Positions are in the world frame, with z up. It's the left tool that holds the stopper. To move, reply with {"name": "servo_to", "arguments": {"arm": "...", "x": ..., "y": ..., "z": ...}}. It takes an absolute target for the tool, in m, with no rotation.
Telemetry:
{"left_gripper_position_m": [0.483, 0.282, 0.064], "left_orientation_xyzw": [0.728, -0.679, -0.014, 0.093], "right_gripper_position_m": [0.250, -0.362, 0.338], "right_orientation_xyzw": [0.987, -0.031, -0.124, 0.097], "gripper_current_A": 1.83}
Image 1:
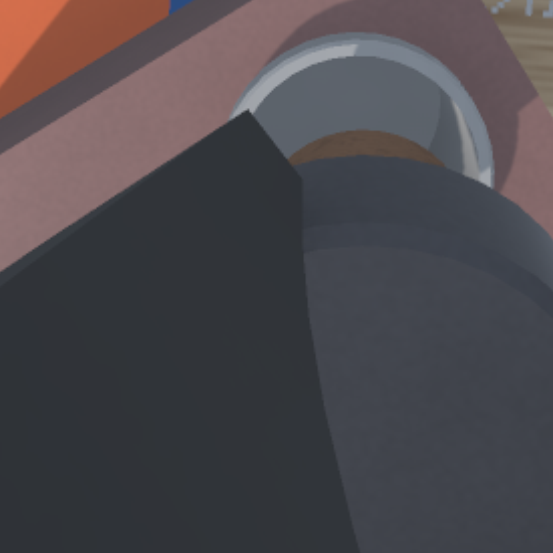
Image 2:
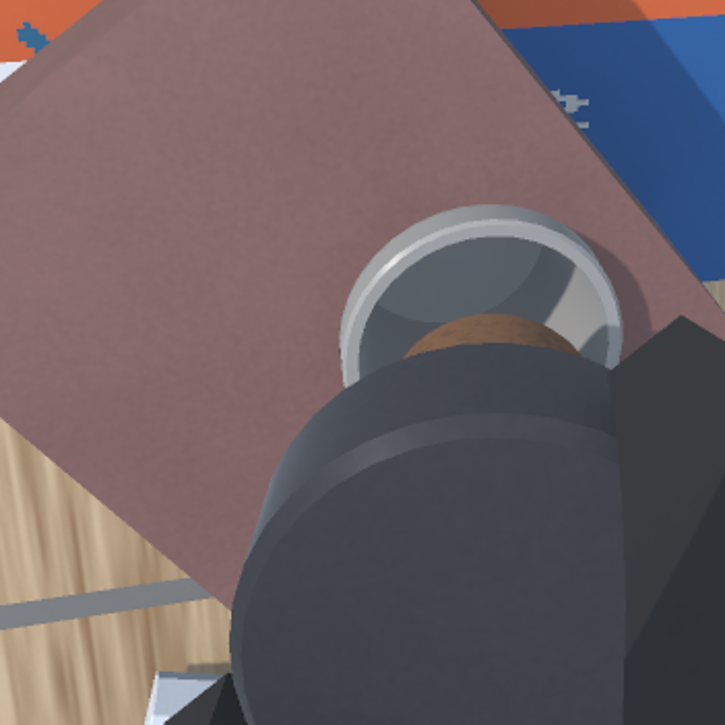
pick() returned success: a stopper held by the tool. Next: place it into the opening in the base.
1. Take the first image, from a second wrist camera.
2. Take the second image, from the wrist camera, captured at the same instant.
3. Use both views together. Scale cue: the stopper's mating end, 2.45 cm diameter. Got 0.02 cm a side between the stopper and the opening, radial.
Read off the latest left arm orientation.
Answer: [0.728, -0.679, -0.014, 0.093]

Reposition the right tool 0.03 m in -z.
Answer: {"name": "servo_to", "arguments": {"arm": "right", "x": 0.250, "y": -0.362, "z": 0.308}}
